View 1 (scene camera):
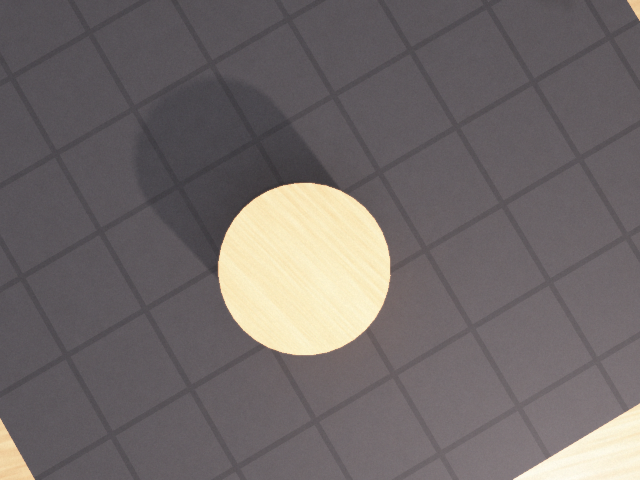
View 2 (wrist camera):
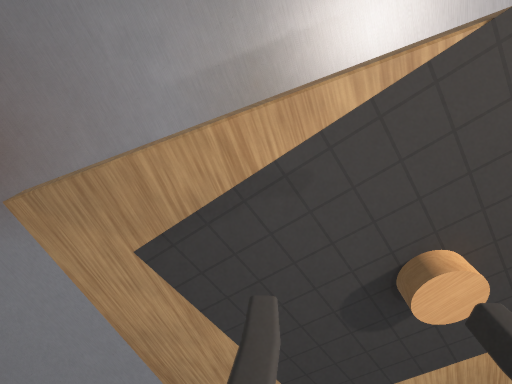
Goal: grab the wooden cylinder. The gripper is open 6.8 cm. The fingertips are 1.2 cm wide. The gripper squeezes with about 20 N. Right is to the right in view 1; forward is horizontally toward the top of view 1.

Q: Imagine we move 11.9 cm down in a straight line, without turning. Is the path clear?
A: Yes
